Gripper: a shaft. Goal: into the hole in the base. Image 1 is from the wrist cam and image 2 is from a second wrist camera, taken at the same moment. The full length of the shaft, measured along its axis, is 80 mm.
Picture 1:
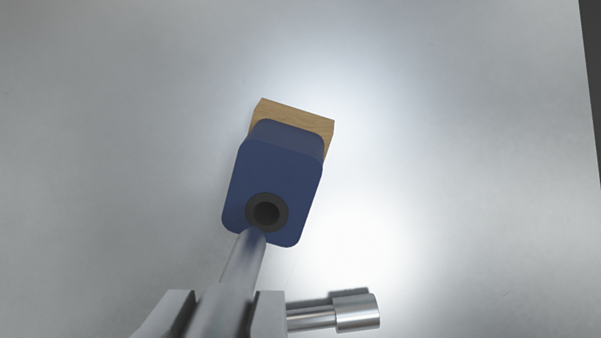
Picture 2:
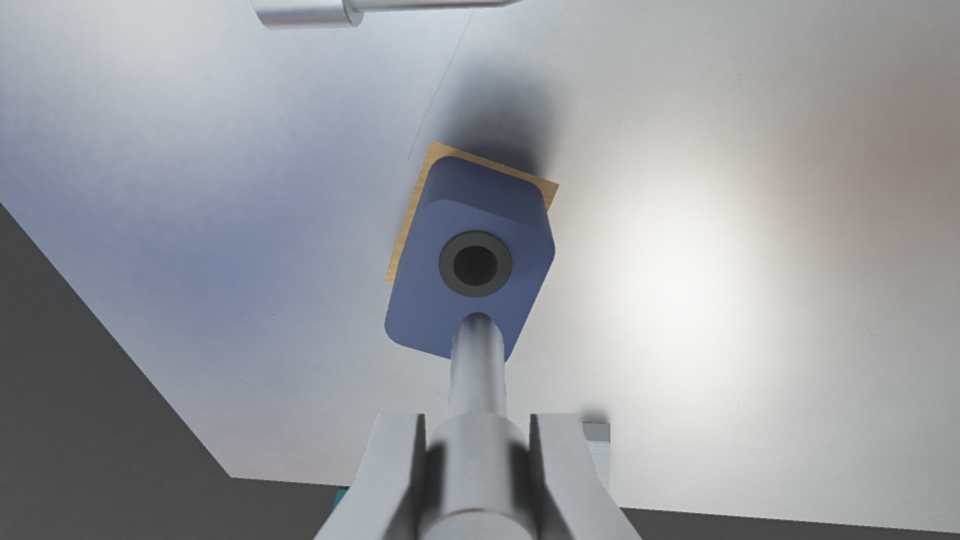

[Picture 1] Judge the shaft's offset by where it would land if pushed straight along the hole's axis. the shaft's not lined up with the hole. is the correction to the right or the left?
to the right
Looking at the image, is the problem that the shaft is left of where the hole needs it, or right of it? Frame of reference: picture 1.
It's left of it.
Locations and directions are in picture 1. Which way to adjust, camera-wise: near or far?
Far.
